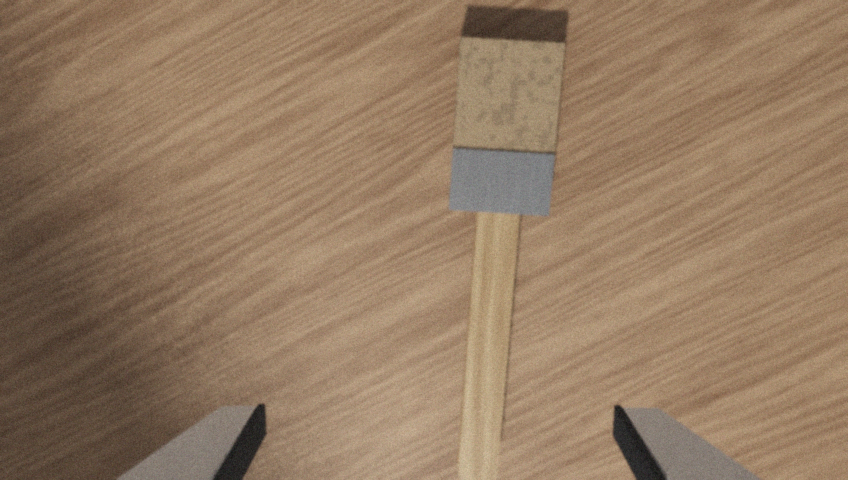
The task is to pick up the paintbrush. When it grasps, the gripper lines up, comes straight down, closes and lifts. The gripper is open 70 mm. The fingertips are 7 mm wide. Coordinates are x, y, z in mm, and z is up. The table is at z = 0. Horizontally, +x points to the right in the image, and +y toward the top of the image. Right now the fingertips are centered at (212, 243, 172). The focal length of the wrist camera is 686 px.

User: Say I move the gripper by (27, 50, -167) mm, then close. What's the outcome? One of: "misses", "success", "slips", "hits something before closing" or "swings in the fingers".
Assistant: success
